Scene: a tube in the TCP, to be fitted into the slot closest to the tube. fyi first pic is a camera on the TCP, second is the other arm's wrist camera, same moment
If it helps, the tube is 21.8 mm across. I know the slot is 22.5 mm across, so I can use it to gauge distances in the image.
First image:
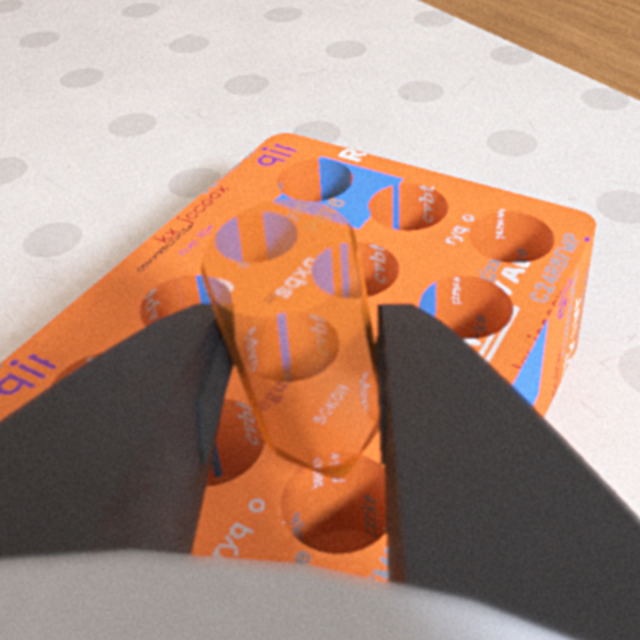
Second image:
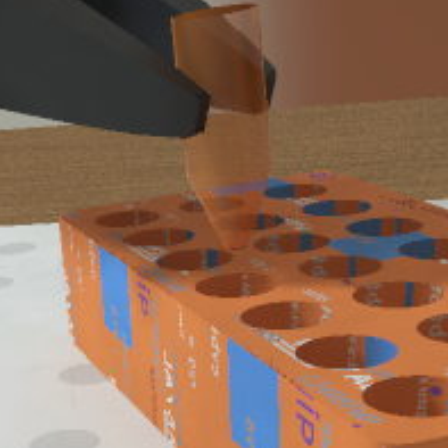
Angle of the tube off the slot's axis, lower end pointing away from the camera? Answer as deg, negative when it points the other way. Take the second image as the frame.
-10
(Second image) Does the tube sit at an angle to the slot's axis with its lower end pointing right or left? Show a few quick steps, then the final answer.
Lower end at [236, 248]
50 mm back along its center line: [217, 46]
If it were straight, that would be at [230, 45]
The difference has a component of 13.0 px left
At about 4.09 px/mm, that's 13.0 / 4.09 = 3.2 mm
Its top leans asin(3.2 / 50) = 4° that way, so its lower end points right
Final answer: Right
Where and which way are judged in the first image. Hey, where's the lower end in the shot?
[337, 465]
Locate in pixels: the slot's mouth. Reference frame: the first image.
[340, 500]
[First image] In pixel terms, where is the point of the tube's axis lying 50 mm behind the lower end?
[289, 291]
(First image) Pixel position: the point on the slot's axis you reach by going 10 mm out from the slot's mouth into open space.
[337, 466]
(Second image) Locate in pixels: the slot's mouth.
[236, 285]
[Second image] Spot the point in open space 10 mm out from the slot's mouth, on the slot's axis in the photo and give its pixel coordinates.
[235, 247]
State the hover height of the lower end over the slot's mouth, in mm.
9.8 mm
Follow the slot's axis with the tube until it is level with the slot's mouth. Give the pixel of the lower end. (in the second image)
[237, 285]
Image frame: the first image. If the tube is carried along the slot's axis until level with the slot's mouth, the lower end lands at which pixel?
[340, 498]
